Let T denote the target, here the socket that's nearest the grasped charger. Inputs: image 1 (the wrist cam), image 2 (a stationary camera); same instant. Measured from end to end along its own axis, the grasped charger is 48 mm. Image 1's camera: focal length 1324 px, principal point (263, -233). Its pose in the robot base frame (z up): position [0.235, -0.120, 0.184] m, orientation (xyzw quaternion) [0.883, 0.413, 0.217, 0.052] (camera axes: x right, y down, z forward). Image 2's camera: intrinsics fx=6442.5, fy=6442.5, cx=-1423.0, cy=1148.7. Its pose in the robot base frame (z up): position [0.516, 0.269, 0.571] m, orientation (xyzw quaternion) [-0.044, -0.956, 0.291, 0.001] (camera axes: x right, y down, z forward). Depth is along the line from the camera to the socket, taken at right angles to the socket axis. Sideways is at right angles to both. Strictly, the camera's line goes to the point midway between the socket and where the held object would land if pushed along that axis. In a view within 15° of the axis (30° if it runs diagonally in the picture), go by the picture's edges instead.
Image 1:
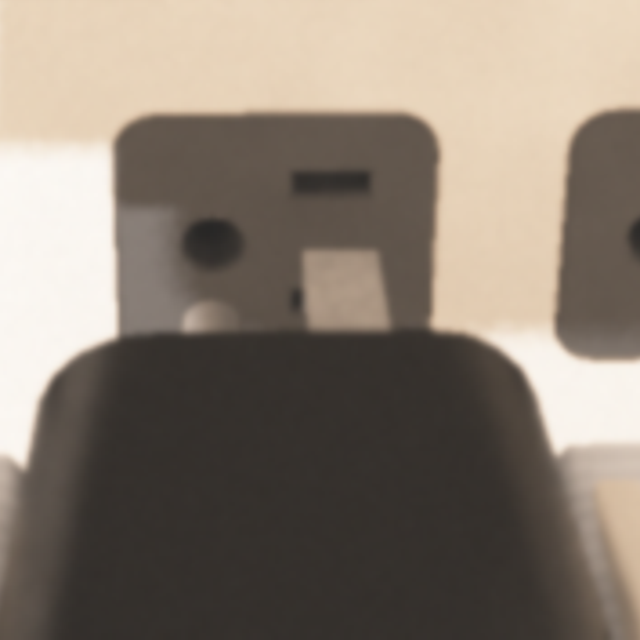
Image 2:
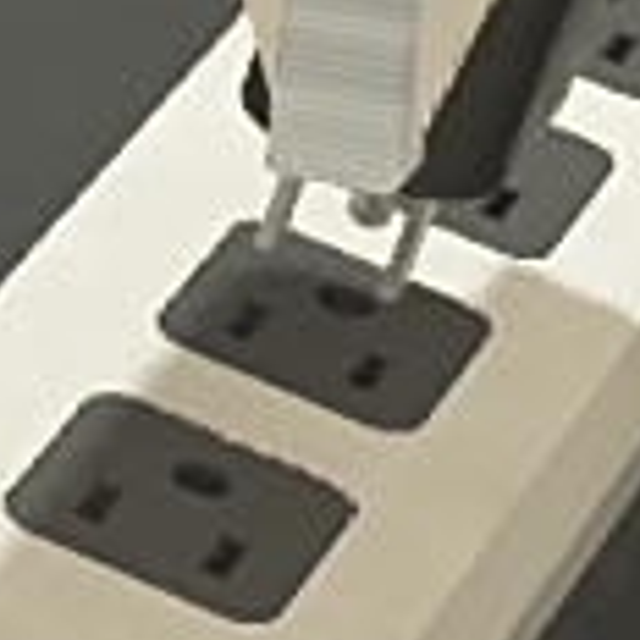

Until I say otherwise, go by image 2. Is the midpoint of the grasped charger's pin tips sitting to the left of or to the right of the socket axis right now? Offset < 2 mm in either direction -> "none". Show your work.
Tip at (347, 242), socket at (325, 324)
Gap along the axis ≈ 9.2 mm
Pushed straight in, it lands at (317, 321)
Its miss has a component of 8.5 px to the left
Scale that way ≈ 10.36 px/mm
Offset = 8.5 / 10.36 = 0.8 mm
Answer: none
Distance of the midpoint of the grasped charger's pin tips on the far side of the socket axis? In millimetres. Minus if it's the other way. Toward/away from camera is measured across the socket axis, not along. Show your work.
Image 2: tip at (347, 242), socket at (325, 324)
Image 1: tip at (279, 319), socket at (275, 244)
Let g be the gap along the axis, d the offset away from image 2's camera, and s the offset to the right in image 2
s ≈ -0.8 mm
In image 2 it looks 8.1 mm out along the axis: 0.87 g + 0.48 d = 8.1
In image 1 it looks 0.0 mm across the axis (right is positive): -0.99 d - 0.1 s = 0.0
Solving: g = 9.3 mm, d = 0.1 mm
Answer: 0.1
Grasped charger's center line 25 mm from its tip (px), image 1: (292, 568)
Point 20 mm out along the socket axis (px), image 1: (283, 404)
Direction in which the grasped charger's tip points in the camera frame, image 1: [-0.03, -0.29, 0.96]
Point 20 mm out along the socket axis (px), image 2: (391, 151)
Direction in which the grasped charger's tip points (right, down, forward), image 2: [-0.15, 0.75, 0.64]
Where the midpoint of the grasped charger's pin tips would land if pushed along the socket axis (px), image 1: (275, 251)
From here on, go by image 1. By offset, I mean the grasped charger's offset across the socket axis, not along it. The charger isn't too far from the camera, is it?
Yes, it is.
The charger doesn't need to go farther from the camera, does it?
No, it doesn't.
